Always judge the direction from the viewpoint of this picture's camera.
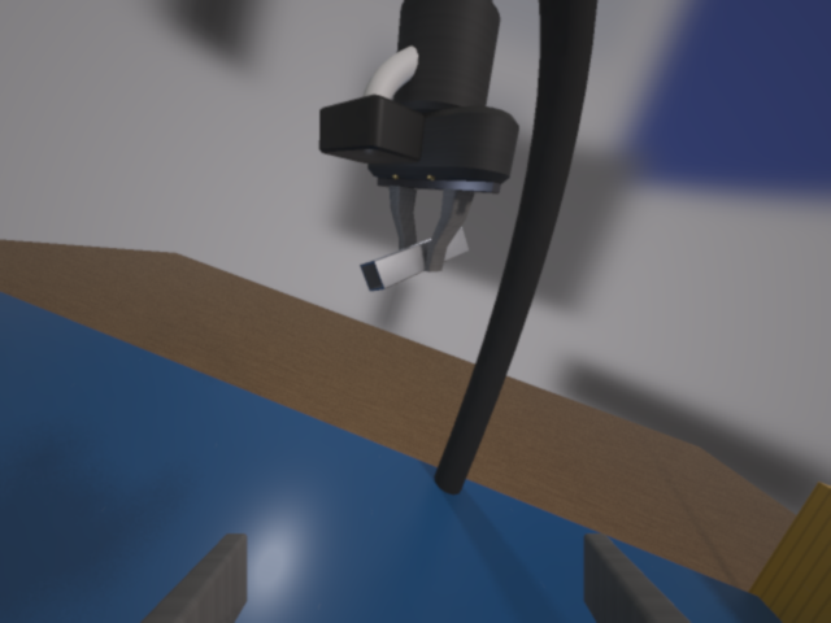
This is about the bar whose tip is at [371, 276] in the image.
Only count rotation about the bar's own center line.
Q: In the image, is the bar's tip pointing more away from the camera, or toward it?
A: toward
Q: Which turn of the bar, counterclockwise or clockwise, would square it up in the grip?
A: clockwise
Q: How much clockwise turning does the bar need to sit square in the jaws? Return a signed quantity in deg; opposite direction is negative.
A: 21
